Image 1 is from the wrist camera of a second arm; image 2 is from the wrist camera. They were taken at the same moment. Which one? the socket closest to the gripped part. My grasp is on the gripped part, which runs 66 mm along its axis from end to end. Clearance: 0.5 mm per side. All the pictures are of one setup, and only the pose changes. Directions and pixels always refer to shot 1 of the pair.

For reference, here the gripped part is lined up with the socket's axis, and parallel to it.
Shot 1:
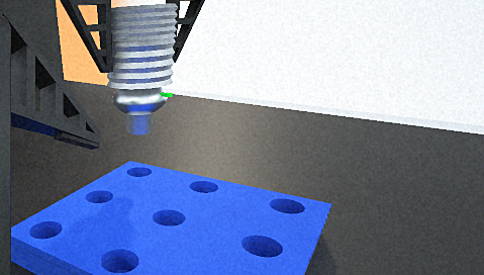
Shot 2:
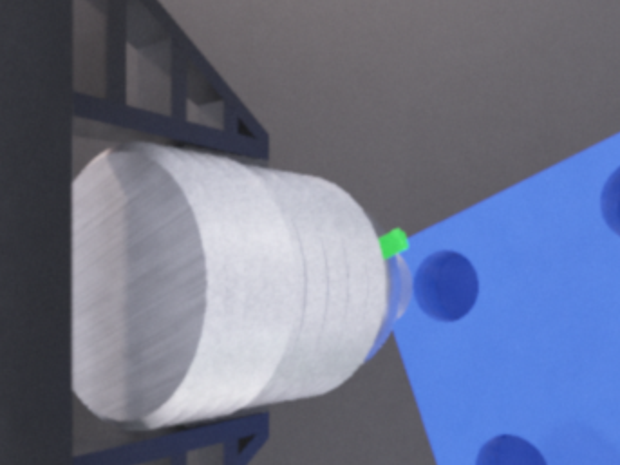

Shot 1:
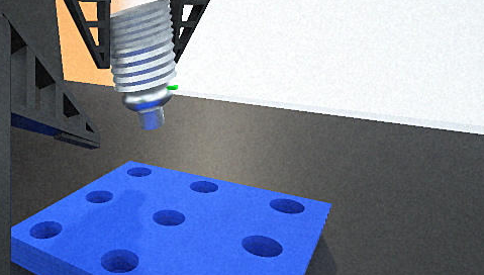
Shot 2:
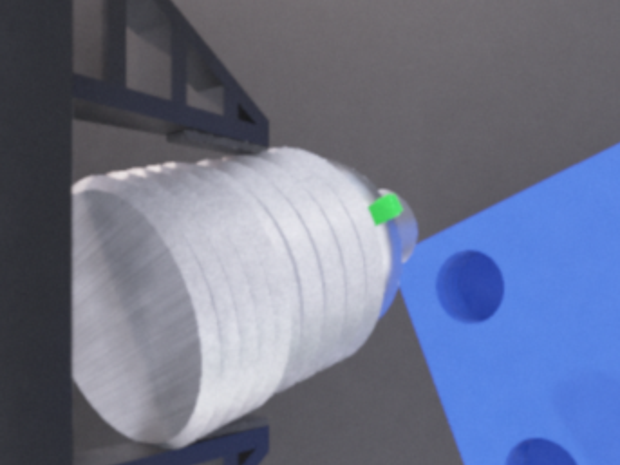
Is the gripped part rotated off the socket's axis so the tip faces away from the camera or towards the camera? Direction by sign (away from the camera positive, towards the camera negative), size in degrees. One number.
5
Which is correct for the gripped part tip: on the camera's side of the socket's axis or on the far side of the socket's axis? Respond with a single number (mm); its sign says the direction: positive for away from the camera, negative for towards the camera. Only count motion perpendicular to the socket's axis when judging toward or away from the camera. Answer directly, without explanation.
11
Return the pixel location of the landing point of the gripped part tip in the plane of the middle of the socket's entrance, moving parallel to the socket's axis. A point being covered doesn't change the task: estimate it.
(151, 165)
